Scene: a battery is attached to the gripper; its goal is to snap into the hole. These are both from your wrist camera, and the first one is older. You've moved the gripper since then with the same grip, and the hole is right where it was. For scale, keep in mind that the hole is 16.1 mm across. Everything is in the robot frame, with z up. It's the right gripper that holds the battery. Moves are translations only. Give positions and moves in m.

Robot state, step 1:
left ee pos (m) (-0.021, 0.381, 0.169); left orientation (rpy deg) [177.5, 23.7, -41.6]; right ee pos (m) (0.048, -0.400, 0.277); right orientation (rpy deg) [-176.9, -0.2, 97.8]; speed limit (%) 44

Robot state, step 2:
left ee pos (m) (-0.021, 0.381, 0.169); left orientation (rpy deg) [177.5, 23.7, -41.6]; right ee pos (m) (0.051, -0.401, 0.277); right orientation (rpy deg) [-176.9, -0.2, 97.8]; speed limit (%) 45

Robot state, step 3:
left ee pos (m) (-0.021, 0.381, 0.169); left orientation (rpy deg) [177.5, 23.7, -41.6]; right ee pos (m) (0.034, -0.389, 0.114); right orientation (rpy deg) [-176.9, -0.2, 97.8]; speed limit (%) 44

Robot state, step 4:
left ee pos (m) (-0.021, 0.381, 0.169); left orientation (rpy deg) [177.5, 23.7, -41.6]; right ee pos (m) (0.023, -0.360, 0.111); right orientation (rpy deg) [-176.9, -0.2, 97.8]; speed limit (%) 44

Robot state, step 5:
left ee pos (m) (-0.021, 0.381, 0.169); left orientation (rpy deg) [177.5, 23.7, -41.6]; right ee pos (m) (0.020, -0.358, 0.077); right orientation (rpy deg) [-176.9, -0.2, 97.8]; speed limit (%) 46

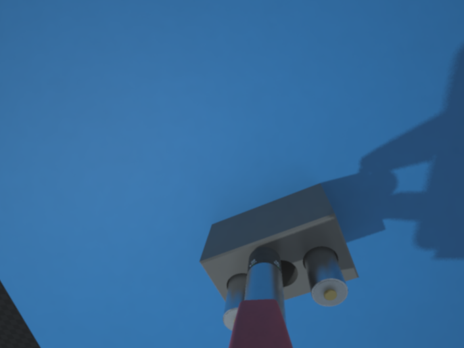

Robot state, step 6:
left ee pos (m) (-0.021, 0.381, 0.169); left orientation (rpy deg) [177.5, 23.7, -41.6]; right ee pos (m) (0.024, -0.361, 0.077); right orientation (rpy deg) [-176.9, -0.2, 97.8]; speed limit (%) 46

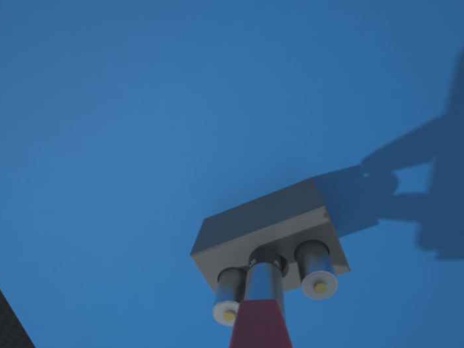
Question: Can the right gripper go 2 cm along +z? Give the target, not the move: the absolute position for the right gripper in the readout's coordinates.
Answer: (0.024, -0.361, 0.097)
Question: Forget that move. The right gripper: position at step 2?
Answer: (0.051, -0.401, 0.277)
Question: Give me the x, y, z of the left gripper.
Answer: (-0.021, 0.381, 0.169)
